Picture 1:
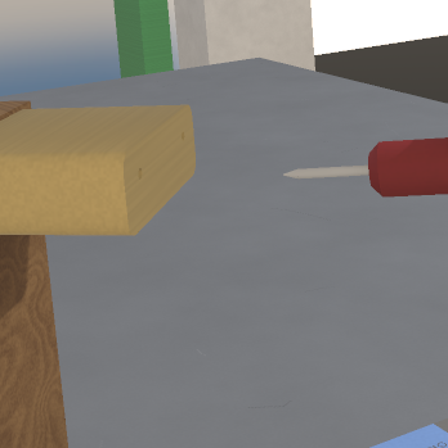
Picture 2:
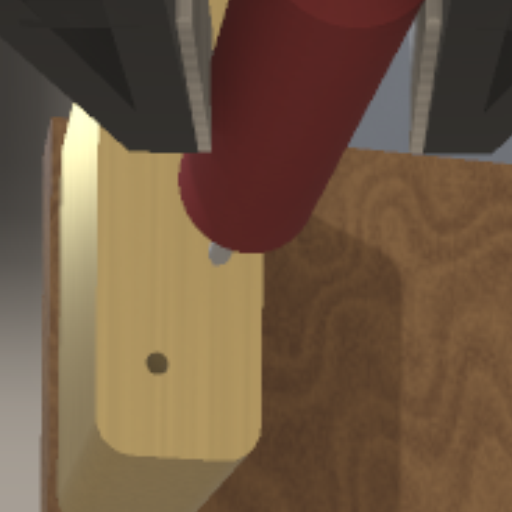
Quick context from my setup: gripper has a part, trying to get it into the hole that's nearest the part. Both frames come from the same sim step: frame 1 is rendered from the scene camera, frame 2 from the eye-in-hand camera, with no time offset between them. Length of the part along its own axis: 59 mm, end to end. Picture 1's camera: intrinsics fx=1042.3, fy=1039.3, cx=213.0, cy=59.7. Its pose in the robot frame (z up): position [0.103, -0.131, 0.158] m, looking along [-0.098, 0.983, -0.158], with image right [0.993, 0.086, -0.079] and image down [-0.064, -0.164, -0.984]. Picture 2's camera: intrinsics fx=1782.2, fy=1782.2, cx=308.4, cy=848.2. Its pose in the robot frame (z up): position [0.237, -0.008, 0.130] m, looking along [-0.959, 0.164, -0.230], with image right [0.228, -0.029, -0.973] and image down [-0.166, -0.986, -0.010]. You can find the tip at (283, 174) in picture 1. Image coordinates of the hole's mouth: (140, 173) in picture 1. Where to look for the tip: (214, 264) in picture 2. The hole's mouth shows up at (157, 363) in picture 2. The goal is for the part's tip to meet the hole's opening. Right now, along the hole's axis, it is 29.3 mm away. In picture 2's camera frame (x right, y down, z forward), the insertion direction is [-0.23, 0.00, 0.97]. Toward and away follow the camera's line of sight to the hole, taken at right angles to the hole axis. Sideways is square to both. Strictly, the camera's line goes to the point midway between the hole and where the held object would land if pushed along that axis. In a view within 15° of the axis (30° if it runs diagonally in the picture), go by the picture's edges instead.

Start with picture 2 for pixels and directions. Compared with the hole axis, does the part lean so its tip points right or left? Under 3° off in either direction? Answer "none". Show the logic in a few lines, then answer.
Tip at (214, 264)
30 mm back along its center line: (270, 127)
If it were straight, that would be at (291, 126)
The difference has a component of 17.5 px left
At about 14.6 px/mm, that's 17.5 / 14.6 = 1.2 mm
Its back end leans asin(1.2 / 30) = 2° that way, so its tip points right
Final answer: none
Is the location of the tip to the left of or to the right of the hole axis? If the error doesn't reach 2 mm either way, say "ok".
ok
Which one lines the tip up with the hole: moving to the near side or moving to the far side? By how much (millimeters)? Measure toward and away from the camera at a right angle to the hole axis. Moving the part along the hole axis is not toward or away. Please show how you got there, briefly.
Picture 2: tip at (214, 264), hole at (157, 363)
Picture 1: tip at (283, 174), hole at (140, 173)
Let g be the gap along the axis, d the offset away from picture 2's camera, and s the offset to the right in picture 2
s ≈ 0.2 mm
In picture 2 it looks 9.7 mm out along the axis: 0.3 g + 0.95 d = 9.7
In picture 1 it looks 28.0 mm out along the axis: 0.95 g + 0.32 d - 0.07 s = 28.0
Solving: g = 29.1 mm, d = 1.0 mm
Final answer: Near side, 1.0 mm
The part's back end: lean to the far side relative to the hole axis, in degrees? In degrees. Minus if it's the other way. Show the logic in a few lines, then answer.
If it were straight, the part would be seen about 21° from end-on
It's seen about 19° from end-on
Its back end leans 21 - 19 = 2° to the near side, so its tip points to the far side
Final answer: -2
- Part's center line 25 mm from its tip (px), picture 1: (412, 167)
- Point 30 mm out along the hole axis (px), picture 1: (286, 172)
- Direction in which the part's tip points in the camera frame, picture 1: [-0.96, 0.08, 0.27]
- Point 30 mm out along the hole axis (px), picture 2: (208, 270)
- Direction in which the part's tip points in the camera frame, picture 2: [-0.18, 0.00, 0.98]
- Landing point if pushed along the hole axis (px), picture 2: (163, 356)
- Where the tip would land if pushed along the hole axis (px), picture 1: (141, 175)
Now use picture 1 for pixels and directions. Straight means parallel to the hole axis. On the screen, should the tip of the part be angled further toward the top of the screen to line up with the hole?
Yes
